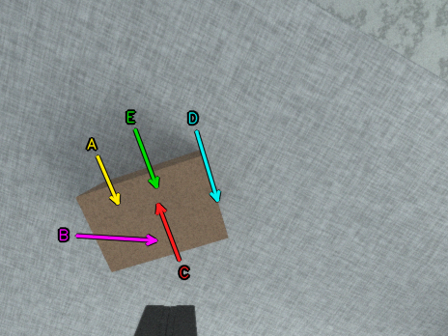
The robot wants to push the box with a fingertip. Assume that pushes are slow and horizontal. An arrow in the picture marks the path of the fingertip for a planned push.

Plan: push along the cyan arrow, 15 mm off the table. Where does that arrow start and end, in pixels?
From (196, 131) to (217, 200)

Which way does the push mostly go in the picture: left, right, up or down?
down

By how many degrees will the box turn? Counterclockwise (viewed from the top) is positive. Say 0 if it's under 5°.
-43
